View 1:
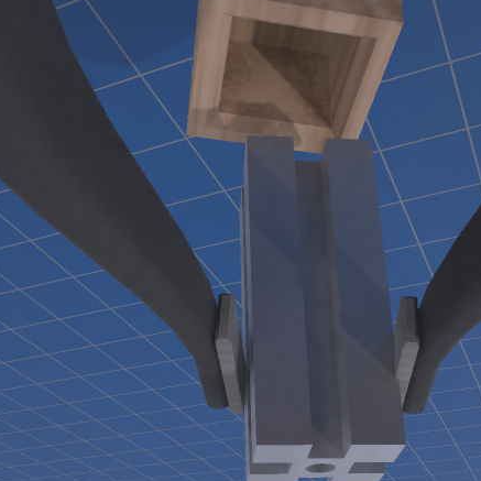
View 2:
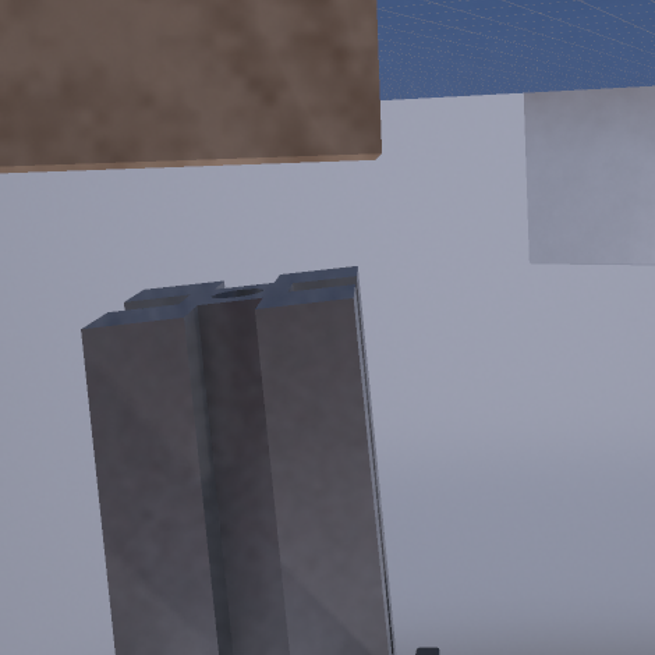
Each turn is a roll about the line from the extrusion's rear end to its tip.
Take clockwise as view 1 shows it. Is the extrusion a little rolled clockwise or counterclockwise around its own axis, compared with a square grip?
Clockwise
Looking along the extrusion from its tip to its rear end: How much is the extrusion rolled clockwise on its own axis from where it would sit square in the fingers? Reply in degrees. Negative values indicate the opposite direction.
-8
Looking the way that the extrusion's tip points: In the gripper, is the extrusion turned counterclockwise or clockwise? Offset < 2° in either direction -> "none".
Clockwise
